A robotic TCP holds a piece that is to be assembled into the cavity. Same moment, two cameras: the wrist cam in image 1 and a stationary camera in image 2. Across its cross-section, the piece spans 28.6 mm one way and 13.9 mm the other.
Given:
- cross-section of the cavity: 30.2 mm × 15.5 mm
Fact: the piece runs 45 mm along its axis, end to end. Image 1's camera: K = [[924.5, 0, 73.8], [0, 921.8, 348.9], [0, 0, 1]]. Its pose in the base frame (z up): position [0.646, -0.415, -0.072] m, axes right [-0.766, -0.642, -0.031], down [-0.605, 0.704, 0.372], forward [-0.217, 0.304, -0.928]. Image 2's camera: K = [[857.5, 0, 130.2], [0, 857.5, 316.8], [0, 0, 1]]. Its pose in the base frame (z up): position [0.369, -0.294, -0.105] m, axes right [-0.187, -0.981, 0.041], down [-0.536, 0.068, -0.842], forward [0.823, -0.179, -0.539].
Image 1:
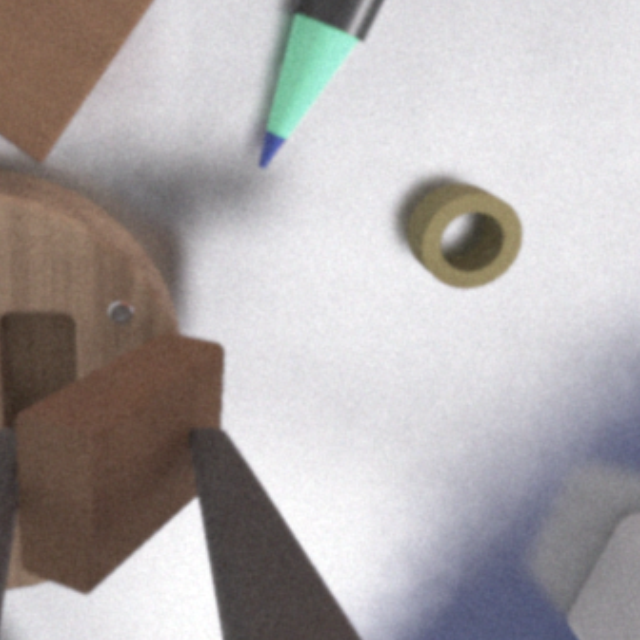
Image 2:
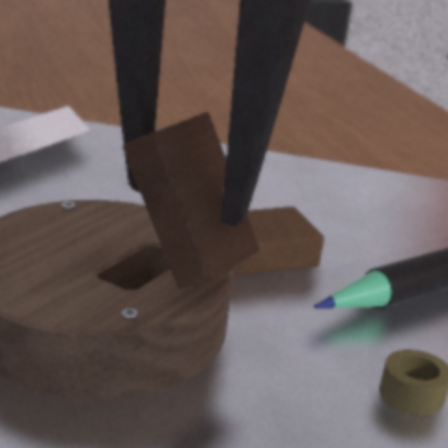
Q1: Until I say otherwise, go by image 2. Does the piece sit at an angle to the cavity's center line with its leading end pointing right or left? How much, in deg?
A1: right, 26°

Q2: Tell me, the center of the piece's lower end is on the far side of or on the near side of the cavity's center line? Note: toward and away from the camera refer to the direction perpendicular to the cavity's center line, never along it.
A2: near side

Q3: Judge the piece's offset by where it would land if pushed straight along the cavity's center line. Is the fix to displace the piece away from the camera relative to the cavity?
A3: Yes

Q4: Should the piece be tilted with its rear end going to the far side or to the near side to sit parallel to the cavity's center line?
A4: near side
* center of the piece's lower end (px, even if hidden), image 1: (189, 406)
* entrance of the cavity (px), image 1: (38, 385)
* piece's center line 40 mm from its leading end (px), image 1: (70, 492)
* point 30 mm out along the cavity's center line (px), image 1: (26, 457)
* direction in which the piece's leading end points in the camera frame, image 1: [0.56, -0.29, 0.77]
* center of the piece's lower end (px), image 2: (220, 269)
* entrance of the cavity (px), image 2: (141, 264)
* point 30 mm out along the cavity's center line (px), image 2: (146, 179)
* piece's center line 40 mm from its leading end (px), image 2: (171, 143)
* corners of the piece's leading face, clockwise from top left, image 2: (177, 289), (228, 258), (261, 249), (210, 281)
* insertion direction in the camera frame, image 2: [-0.04, 0.84, 0.54]
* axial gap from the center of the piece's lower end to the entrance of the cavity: 9.7 mm
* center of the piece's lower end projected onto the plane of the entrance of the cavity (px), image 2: (217, 296)
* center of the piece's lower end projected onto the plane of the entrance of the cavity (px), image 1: (185, 385)
